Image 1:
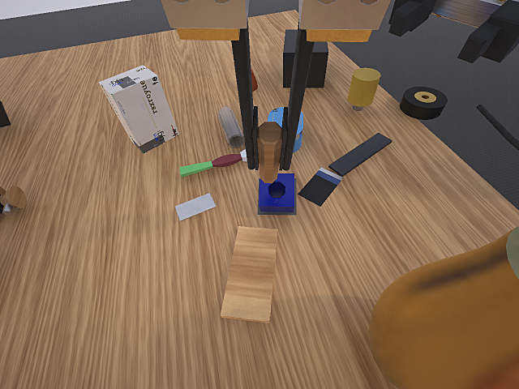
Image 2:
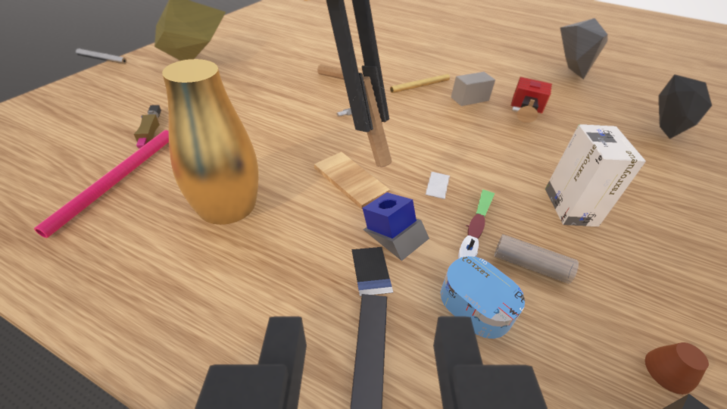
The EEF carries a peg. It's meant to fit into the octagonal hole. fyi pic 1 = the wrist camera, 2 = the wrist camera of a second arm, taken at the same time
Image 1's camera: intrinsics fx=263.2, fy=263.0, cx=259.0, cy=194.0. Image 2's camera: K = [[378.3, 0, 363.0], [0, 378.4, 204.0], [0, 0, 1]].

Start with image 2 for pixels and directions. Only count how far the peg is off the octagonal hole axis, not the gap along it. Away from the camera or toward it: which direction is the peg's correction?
Toward the camera.

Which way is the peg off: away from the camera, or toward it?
away

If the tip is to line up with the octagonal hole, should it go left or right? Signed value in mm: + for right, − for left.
-3.5

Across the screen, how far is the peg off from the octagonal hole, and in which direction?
3.5 mm to the right

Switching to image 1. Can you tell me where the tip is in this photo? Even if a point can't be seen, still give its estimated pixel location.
(268, 175)

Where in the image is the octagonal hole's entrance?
(276, 189)

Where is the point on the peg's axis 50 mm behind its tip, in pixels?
(269, 138)

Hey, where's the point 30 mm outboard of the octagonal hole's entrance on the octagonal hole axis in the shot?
(276, 174)

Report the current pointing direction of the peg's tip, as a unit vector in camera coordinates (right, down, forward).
[0.02, 0.25, 0.97]

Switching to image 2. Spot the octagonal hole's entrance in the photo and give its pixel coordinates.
(387, 203)

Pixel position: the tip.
(384, 163)

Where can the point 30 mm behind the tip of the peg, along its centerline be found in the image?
(372, 120)

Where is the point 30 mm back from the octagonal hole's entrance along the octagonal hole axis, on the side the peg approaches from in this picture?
(378, 163)

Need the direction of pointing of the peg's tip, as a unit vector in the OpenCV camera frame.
[0.27, 0.84, 0.46]

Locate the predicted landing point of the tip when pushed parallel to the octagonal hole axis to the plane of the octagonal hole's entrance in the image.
(391, 200)

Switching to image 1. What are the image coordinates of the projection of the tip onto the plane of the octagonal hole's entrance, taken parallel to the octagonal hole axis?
(270, 189)
